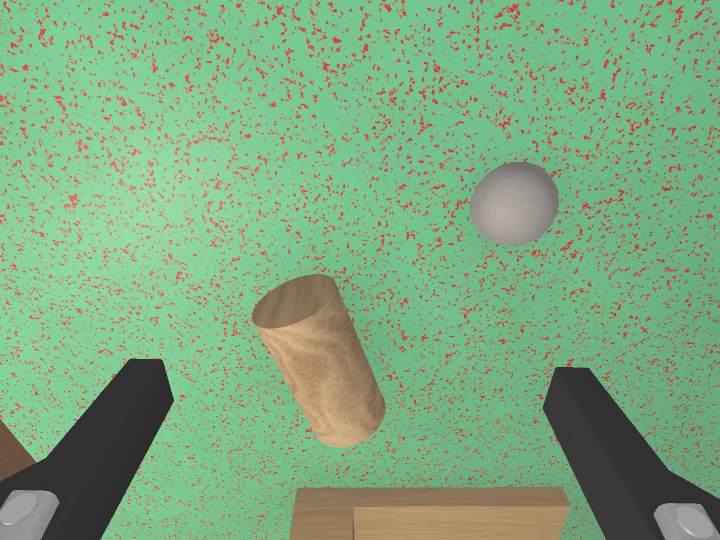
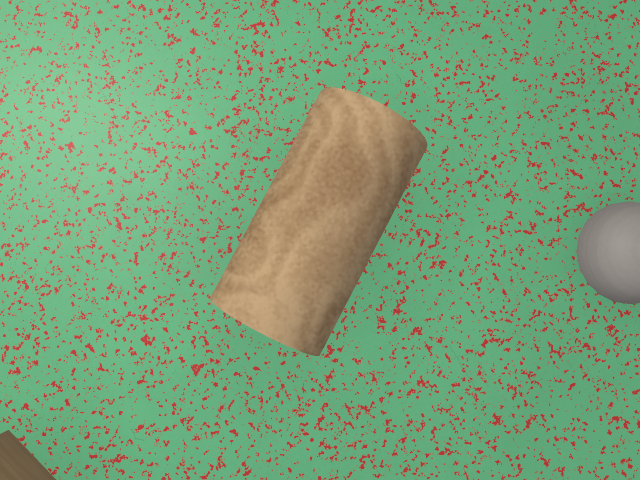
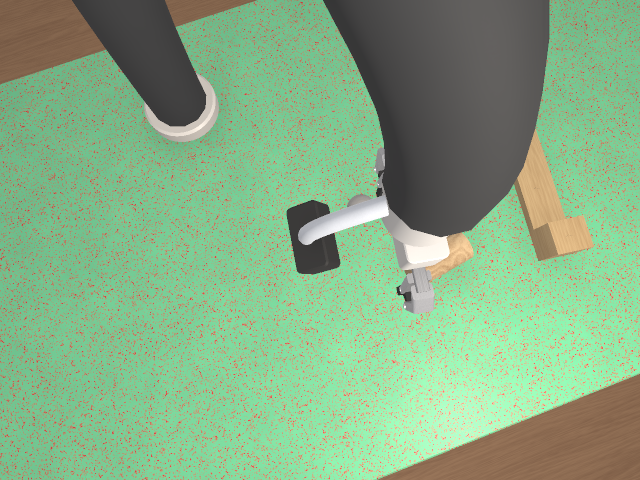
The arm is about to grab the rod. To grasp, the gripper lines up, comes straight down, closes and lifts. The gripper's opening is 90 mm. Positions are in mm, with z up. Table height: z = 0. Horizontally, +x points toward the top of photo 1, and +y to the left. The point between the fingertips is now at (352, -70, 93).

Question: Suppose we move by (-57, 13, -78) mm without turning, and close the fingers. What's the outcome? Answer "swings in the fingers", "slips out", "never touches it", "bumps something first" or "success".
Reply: success

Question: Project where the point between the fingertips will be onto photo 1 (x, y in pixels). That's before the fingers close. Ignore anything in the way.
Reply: (332, 353)

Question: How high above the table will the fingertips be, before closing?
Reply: 16 mm
